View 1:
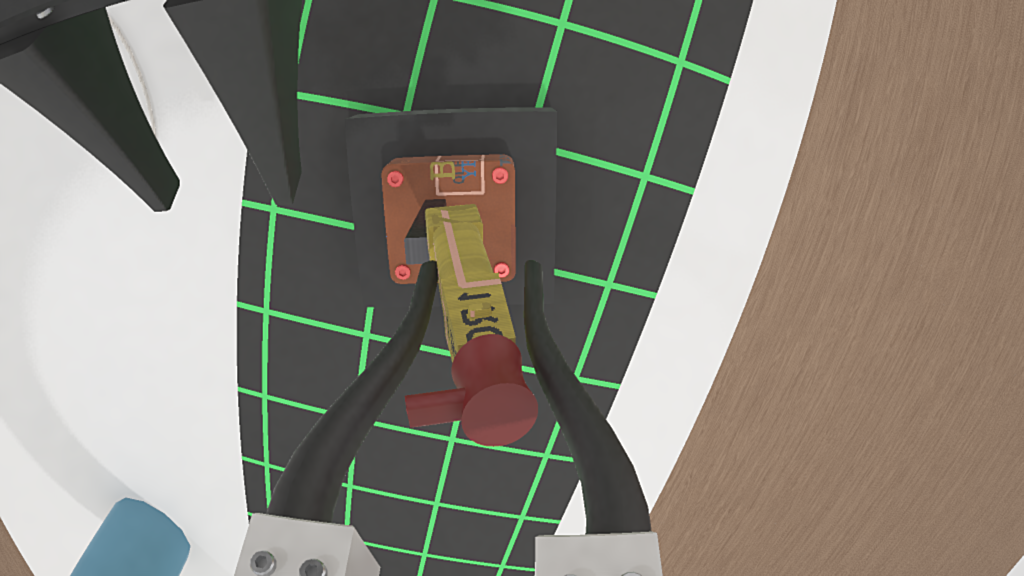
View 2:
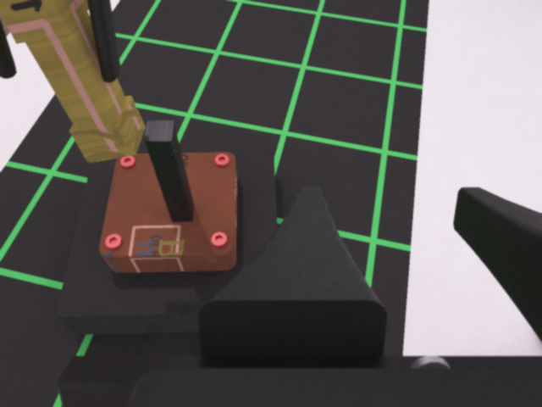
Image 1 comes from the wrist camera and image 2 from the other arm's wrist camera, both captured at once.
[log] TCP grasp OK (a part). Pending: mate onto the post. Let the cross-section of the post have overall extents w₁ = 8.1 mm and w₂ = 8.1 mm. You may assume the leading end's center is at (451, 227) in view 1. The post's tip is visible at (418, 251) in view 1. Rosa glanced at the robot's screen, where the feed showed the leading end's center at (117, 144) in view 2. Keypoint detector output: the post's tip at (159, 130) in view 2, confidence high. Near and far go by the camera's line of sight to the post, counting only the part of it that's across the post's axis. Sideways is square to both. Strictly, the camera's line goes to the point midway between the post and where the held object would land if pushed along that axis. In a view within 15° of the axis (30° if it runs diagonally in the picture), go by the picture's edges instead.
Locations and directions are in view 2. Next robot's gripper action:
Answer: Swing the part's back end 5° right and 17° closer to the camera, pivoting on its leading end. Move the part 12.4 mm right and 3.3 mm farther from the camera. Then slide it straight on.

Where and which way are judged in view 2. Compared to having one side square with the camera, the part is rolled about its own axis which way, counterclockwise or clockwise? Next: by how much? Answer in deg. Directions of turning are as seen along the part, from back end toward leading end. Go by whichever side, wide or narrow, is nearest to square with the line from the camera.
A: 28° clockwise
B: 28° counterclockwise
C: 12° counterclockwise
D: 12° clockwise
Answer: A

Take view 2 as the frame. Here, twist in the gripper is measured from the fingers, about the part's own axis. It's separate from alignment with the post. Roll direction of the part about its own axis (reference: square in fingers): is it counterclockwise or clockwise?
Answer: Clockwise
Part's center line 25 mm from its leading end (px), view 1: (464, 280)
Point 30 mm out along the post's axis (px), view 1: (402, 292)
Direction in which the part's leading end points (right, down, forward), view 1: [-0.24, -0.60, 0.76]
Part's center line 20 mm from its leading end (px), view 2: (85, 80)
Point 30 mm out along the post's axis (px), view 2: (135, 47)
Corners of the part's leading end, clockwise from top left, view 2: (100, 133), (146, 126), (136, 156), (86, 163)
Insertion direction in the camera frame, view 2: [-0.02, 0.54, 0.84]
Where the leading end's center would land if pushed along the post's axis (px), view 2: (120, 151)
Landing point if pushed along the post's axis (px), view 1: (452, 224)
